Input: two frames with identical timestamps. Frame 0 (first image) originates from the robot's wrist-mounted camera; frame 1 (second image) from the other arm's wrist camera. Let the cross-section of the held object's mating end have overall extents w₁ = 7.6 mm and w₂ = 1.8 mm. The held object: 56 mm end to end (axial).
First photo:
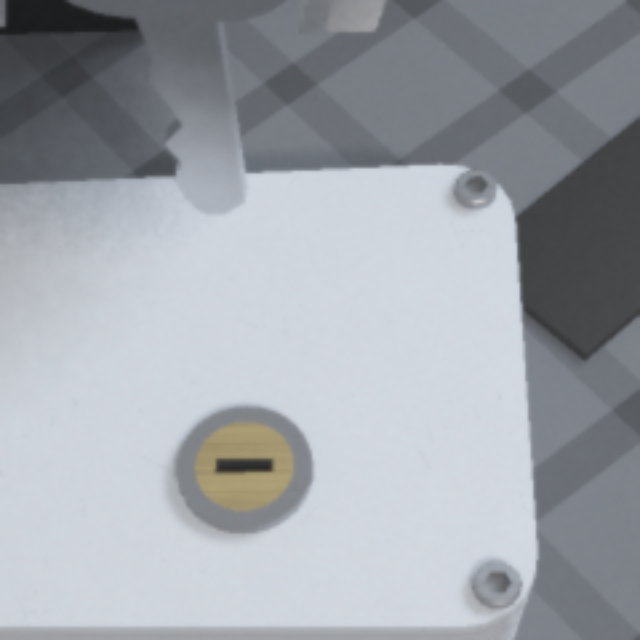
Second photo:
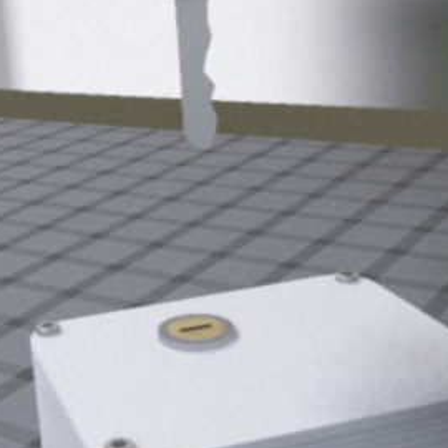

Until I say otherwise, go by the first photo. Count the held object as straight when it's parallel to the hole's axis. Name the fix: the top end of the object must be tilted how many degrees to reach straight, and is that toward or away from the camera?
7.2 degrees away from the camera
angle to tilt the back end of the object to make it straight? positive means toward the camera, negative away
-7.2°
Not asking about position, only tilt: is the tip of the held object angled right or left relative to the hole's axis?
Right
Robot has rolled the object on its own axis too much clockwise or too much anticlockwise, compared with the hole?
clockwise
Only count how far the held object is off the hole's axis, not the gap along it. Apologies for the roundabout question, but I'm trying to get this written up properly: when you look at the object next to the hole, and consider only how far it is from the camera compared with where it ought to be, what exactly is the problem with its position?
It's too far from the camera
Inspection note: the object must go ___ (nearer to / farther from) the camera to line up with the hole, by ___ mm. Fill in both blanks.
Nearer to, 8 mm
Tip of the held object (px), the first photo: (213, 207)
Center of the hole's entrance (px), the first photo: (244, 465)
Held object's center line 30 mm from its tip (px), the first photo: (178, 29)
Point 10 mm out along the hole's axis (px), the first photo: (238, 431)
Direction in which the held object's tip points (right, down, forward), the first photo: [0.14, 0.27, 0.95]
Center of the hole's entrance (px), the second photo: (195, 328)
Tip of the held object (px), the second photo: (203, 148)
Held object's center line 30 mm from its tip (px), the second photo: (193, 6)
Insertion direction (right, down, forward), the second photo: [0.08, 0.93, 0.37]
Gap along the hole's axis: 46 mm
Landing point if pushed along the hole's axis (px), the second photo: (209, 340)
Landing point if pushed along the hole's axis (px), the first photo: (243, 414)
